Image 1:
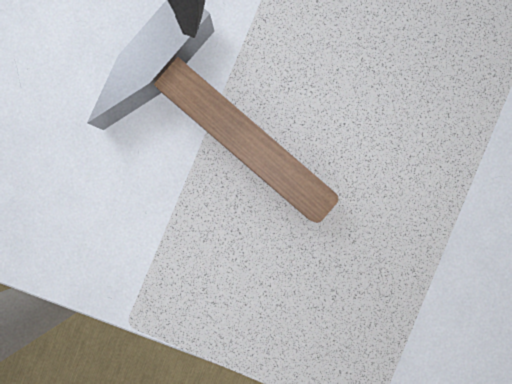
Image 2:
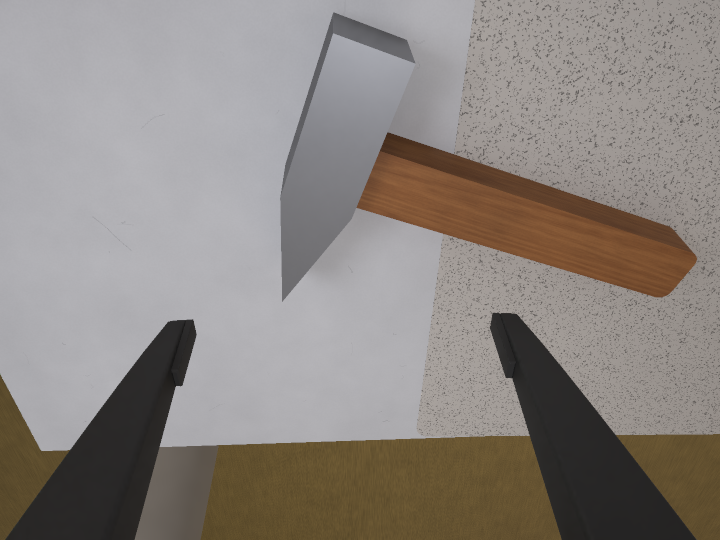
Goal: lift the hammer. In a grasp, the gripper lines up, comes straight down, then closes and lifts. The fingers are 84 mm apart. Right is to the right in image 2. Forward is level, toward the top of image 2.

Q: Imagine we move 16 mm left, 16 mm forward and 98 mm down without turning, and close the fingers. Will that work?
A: Yes.
